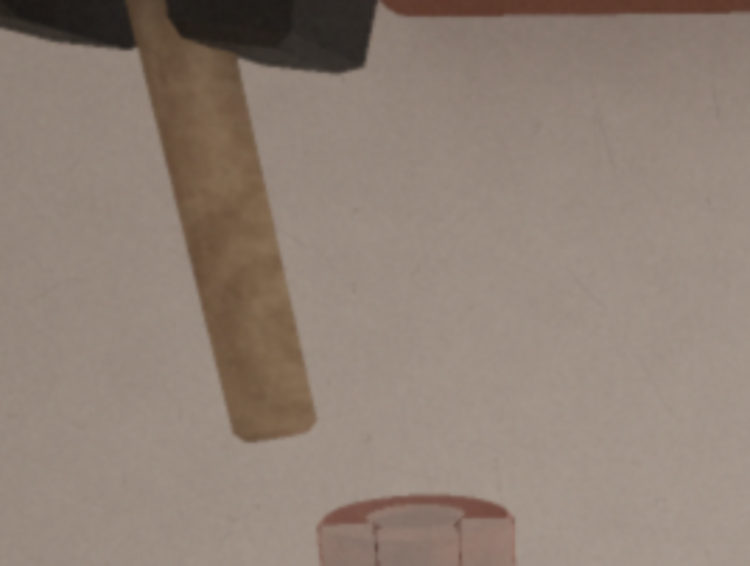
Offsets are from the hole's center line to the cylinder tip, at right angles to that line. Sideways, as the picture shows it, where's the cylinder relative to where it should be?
Too far left
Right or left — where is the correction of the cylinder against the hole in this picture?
Right
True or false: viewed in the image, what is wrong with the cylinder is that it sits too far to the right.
False
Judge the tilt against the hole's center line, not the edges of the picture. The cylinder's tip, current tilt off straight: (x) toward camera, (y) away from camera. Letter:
x
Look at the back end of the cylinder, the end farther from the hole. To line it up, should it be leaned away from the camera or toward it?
Toward it
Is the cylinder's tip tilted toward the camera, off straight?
Yes.
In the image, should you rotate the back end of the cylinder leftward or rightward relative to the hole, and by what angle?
Rightward, 7.3°
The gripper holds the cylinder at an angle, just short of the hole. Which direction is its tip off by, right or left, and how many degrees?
Right, 7.3 degrees
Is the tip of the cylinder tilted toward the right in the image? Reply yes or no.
yes
